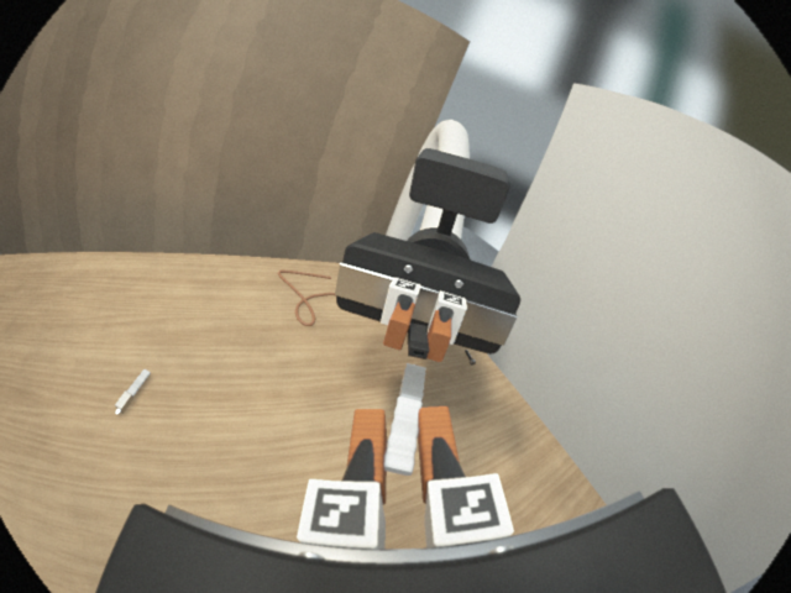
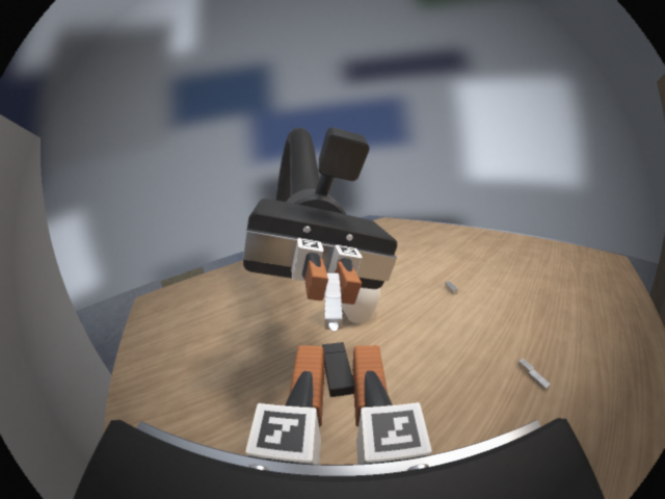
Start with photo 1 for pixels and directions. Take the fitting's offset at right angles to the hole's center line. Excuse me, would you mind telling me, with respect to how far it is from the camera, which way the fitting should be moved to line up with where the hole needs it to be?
Farther from the camera
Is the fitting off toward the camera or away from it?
toward
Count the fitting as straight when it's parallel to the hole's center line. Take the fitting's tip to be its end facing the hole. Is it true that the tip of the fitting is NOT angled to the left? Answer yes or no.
yes
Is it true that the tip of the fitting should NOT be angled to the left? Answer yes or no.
no
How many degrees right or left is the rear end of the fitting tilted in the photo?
7° left.
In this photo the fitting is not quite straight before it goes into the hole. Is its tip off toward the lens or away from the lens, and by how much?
Away from the lens, 2°
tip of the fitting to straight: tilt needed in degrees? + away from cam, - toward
-2°
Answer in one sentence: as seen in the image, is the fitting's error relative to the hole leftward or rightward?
Its error is leftward.
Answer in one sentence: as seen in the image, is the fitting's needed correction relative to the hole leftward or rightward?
Its needed correction is rightward.
